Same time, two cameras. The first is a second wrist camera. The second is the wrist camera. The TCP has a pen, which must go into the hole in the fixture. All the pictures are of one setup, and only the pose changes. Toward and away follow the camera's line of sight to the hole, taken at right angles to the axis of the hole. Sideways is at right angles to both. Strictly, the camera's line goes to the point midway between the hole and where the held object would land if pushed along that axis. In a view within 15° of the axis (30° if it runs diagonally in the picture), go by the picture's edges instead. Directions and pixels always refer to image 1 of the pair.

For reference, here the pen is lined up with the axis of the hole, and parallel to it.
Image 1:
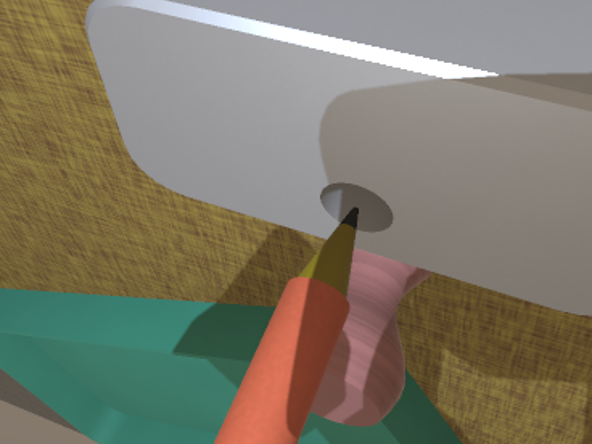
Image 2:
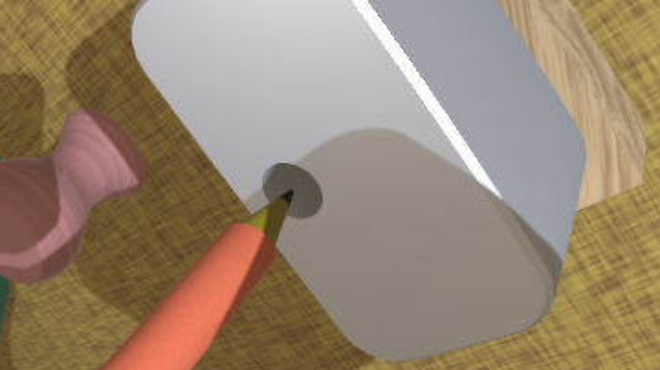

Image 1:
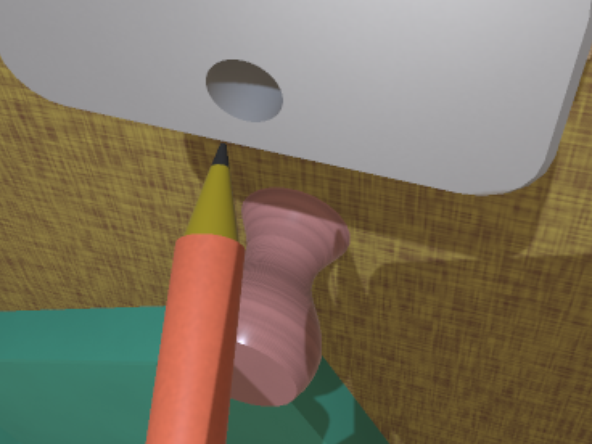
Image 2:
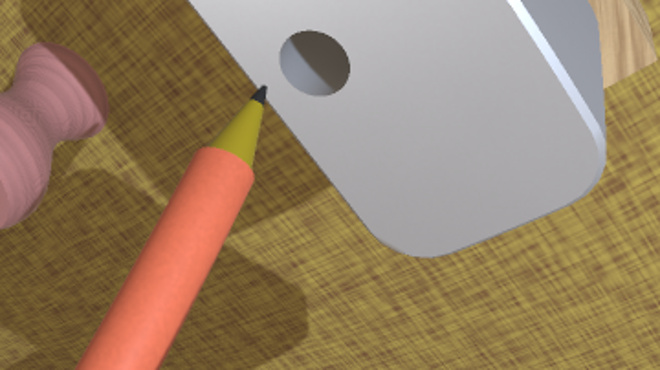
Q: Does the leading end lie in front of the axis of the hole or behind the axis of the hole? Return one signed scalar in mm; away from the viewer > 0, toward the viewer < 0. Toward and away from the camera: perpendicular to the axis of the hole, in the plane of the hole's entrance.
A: 7

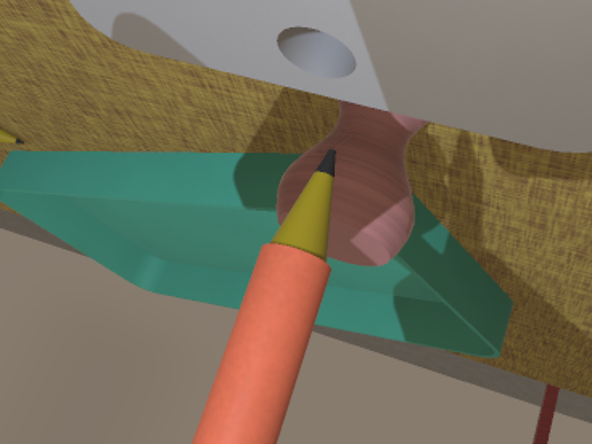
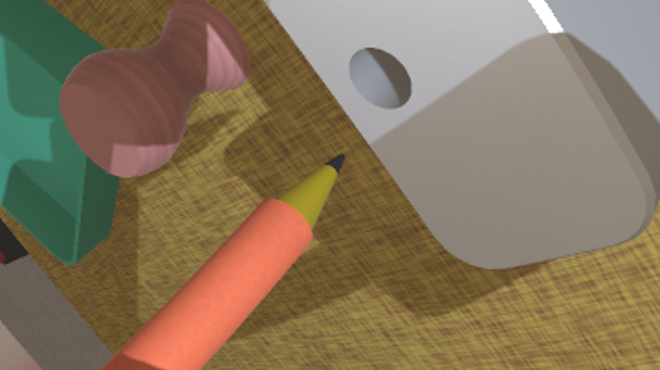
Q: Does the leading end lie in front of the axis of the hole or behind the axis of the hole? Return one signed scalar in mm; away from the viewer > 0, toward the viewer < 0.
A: 4

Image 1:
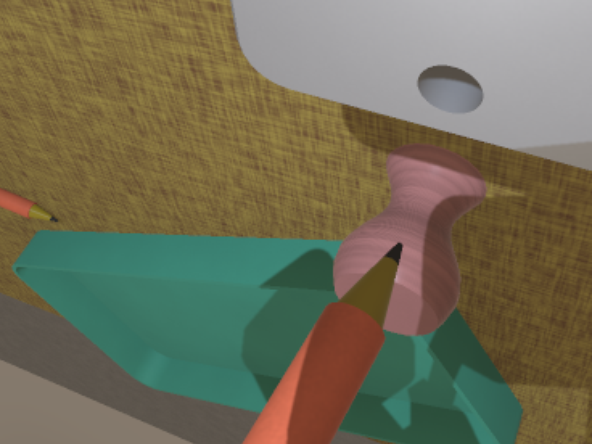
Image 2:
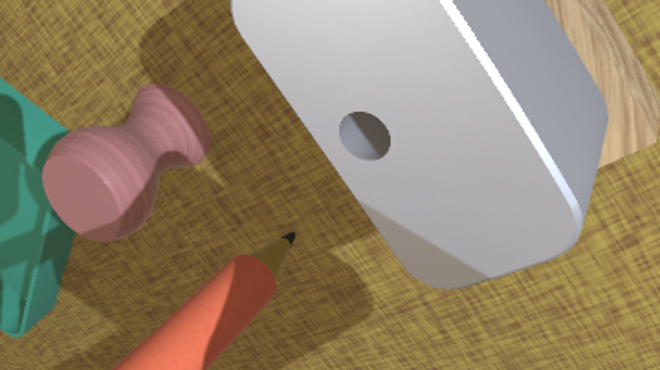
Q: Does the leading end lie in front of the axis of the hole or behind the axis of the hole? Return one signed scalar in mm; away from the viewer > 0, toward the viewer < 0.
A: 2
